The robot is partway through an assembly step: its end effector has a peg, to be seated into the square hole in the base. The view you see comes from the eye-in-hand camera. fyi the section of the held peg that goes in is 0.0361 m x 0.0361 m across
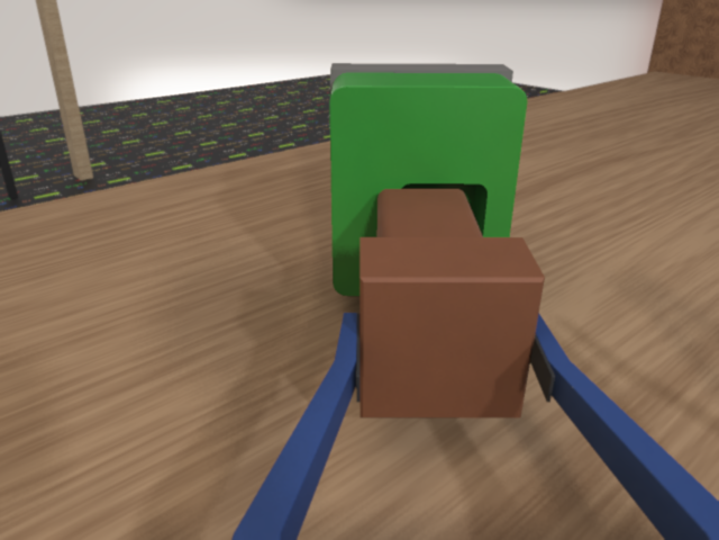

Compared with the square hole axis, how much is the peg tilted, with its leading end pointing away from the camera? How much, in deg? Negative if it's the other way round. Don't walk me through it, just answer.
-1

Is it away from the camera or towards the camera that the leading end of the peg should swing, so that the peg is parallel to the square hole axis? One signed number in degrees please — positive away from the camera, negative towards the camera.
1

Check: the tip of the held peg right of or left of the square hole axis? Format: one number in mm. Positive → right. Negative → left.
-9

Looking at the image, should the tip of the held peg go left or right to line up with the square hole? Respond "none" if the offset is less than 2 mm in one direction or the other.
right

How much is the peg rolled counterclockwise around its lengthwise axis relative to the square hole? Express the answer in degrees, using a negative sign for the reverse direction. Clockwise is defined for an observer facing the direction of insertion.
0

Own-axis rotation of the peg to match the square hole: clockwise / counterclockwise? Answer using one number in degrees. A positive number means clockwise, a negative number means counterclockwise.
0

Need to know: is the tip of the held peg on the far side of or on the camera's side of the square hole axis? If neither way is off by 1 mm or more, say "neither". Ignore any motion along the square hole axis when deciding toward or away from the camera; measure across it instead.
camera's side

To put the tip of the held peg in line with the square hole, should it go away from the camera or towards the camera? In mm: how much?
away, 3 mm
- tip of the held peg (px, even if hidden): [419, 228]
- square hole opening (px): [441, 224]
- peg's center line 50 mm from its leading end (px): [432, 287]
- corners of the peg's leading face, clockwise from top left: [380, 190], [462, 190], [456, 263], [379, 263]
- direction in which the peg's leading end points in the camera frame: [0.00, -0.48, 0.88]
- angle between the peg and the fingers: 0°
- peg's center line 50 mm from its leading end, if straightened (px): [432, 284]
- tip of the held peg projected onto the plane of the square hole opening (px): [418, 224]
